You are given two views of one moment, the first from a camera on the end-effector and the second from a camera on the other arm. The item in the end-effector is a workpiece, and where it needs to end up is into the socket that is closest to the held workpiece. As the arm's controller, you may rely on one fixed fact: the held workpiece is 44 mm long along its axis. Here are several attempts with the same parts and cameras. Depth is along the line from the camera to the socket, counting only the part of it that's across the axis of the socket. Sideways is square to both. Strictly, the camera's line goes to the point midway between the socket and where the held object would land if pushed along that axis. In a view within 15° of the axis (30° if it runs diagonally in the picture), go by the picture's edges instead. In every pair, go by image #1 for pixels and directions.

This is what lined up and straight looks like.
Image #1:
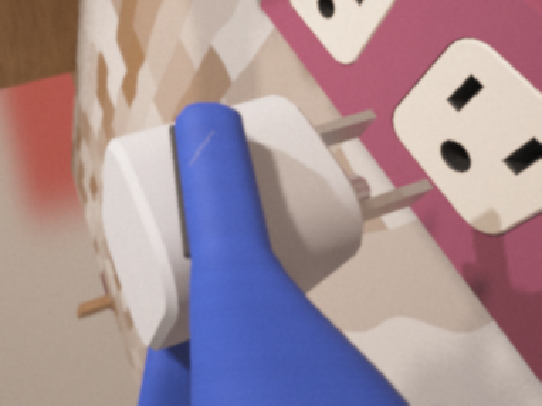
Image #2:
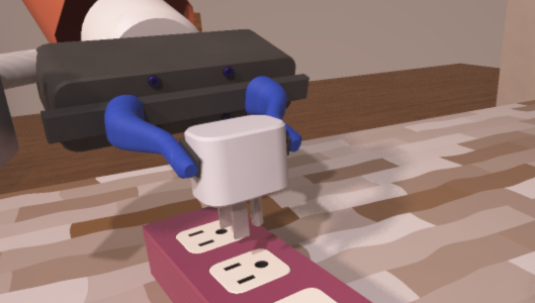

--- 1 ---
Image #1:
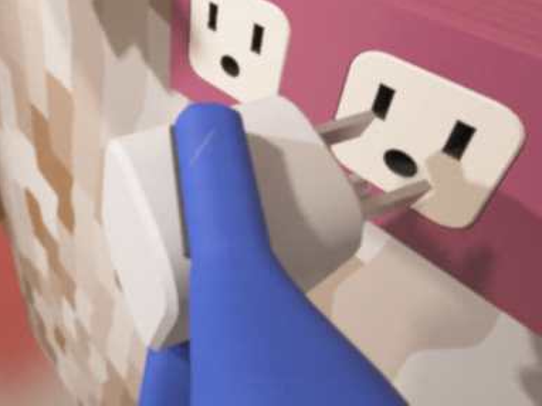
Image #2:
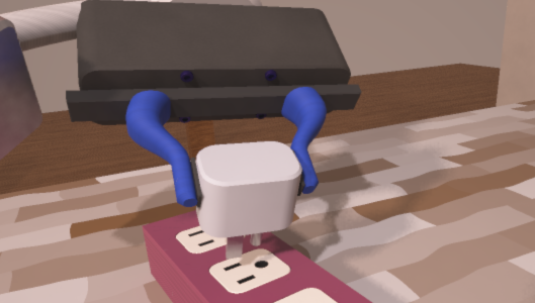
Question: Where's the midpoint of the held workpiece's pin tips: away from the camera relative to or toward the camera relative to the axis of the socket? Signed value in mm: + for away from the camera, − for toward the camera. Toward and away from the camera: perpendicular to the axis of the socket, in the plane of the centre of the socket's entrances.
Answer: -2
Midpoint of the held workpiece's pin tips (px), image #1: (377, 170)
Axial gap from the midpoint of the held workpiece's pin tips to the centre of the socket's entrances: 12 mm

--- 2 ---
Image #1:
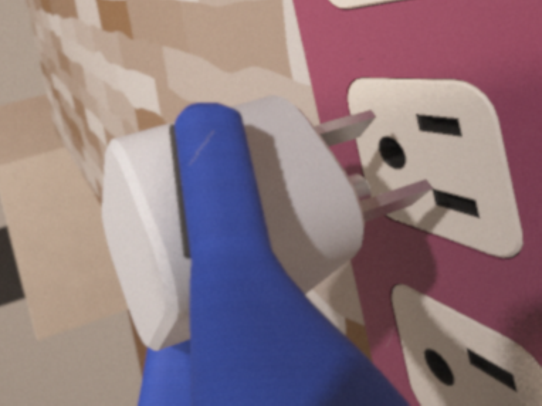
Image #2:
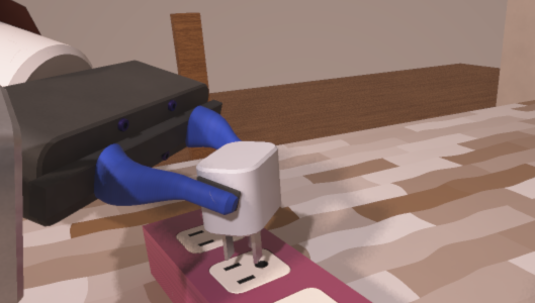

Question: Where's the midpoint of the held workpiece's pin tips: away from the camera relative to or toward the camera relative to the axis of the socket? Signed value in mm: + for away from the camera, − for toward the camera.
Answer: 0
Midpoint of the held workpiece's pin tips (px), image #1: (377, 170)
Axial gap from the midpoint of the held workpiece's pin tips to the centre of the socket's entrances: 8 mm

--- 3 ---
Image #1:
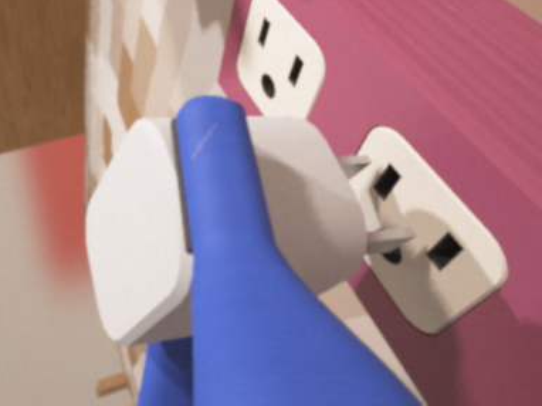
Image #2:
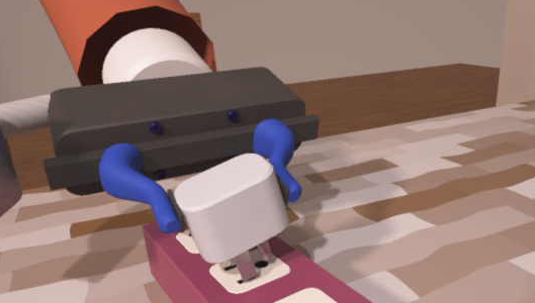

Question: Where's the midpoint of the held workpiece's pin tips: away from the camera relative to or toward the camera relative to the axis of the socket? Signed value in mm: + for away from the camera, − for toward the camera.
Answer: 2
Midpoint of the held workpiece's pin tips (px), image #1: (360, 215)
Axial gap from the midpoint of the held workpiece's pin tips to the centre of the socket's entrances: 4 mm

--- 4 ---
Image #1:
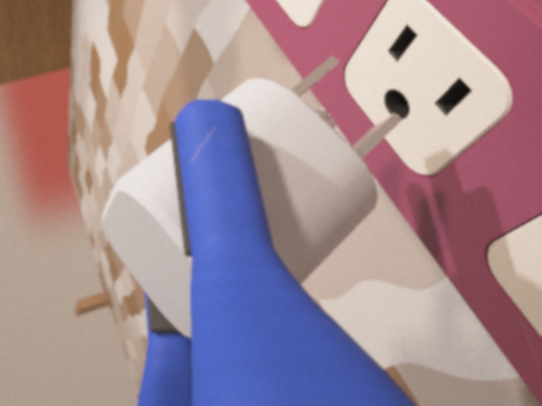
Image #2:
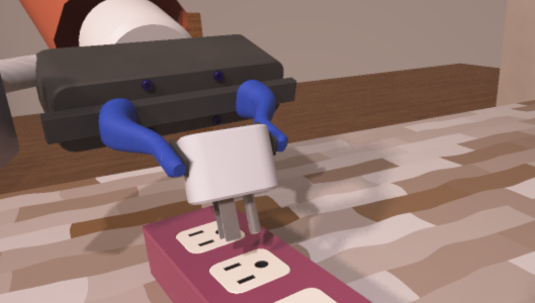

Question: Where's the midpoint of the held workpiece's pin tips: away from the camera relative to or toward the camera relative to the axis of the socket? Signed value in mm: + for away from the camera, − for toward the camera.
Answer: -2
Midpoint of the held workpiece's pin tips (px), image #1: (341, 106)
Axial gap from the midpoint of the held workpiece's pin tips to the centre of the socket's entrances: 16 mm

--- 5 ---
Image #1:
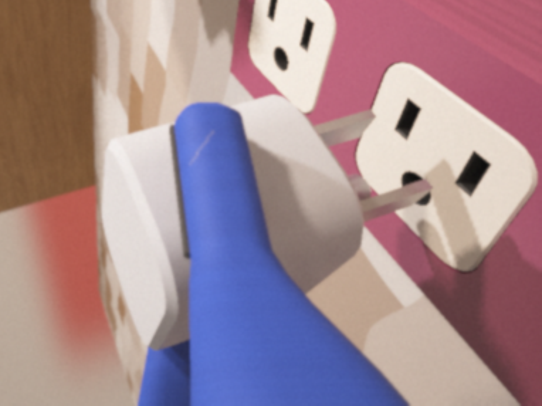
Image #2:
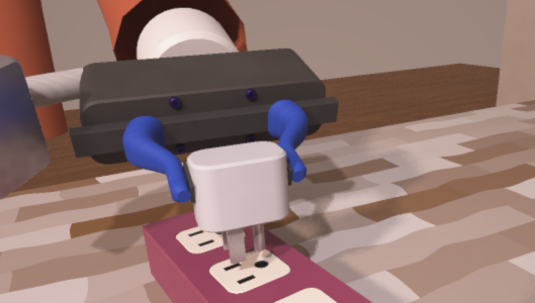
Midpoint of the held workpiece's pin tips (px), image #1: (377, 170)
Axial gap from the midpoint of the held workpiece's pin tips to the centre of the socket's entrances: 9 mm
